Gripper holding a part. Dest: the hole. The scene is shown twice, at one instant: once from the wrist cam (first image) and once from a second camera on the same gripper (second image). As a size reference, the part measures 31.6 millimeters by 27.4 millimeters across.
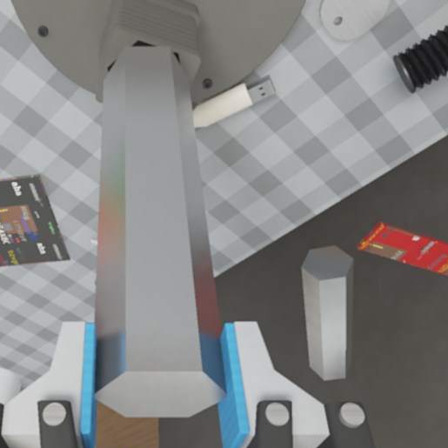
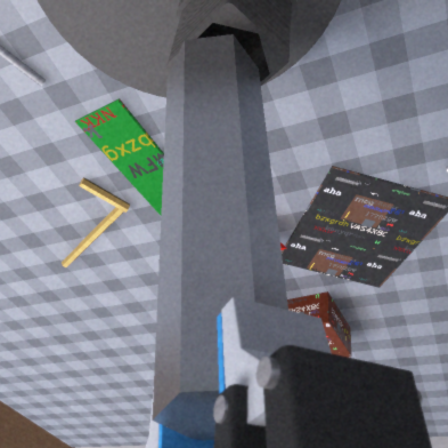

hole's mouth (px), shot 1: (146, 80)
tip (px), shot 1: (146, 80)
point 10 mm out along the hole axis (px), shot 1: (146, 92)
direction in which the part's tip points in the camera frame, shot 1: [0.00, -0.80, 0.60]
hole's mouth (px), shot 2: (226, 63)
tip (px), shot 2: (212, 73)
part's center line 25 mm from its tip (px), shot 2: (214, 120)
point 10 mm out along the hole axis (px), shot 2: (223, 80)
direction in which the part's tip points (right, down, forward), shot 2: [0.00, -0.80, 0.60]
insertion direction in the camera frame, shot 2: [0.13, -0.79, 0.60]
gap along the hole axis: 8.8 mm
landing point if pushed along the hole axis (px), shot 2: (215, 59)
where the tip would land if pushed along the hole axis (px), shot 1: (146, 69)
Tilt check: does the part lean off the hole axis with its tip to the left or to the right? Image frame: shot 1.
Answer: left
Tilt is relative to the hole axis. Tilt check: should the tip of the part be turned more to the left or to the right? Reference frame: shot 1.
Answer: right
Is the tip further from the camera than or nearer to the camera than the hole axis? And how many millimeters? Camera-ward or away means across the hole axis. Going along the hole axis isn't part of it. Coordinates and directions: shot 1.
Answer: 4.3 mm nearer
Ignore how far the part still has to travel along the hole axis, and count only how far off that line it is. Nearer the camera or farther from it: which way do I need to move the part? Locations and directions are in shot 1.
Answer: Farther from it.
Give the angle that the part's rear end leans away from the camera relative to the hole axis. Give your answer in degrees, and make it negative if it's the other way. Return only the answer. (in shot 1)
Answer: 7
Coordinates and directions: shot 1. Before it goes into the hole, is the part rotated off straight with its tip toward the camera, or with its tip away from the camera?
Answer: It's rotated with its tip toward the camera.
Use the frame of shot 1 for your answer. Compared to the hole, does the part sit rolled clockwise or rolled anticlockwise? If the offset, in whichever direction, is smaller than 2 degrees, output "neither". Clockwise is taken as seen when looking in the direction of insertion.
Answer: anticlockwise
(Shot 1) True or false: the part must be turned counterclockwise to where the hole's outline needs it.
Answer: False
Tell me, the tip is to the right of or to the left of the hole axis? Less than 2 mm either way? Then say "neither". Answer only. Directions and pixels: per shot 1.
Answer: neither
